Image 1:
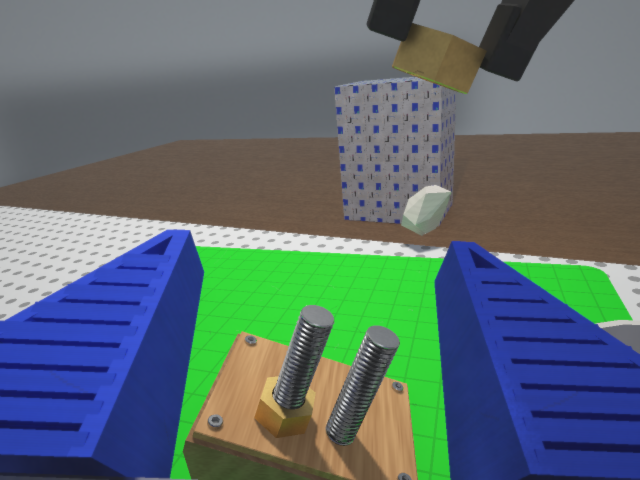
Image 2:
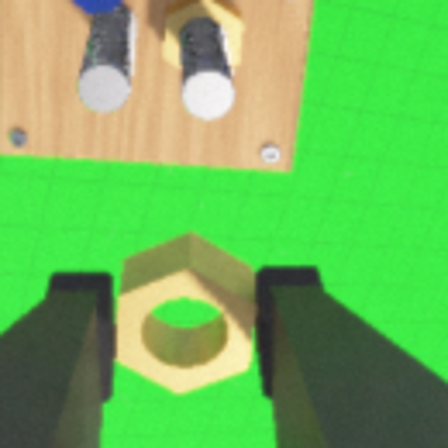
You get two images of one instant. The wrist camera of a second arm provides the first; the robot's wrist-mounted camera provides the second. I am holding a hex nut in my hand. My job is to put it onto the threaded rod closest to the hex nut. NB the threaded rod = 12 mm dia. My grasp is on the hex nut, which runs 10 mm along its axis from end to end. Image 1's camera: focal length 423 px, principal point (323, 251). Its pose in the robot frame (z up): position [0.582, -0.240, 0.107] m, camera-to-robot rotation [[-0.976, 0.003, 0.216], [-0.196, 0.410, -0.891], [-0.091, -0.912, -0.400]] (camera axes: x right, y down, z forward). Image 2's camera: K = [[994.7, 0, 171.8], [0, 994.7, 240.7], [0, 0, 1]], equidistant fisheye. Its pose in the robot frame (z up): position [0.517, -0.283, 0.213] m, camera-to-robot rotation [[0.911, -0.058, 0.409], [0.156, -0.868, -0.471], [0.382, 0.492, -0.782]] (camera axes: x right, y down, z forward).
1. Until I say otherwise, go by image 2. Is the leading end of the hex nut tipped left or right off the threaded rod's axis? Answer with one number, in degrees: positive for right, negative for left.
1
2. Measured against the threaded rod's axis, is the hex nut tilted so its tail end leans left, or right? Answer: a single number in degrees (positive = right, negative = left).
-1
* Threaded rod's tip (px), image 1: (318, 314)
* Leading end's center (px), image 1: (427, 80)
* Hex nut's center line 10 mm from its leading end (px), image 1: (444, 39)
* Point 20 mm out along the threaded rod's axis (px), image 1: (336, 263)
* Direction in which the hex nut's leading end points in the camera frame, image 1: [-0.32, 0.86, 0.40]
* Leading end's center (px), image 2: (185, 293)
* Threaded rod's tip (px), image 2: (208, 95)
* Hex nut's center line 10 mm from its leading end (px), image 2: (184, 332)
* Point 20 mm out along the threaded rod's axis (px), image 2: (211, 133)
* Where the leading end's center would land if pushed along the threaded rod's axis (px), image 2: (180, 97)
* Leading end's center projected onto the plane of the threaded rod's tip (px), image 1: (335, 318)
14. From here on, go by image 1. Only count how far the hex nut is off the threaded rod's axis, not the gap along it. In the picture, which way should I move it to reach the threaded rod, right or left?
left
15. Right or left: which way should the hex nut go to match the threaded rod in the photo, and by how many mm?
Left, 6 mm
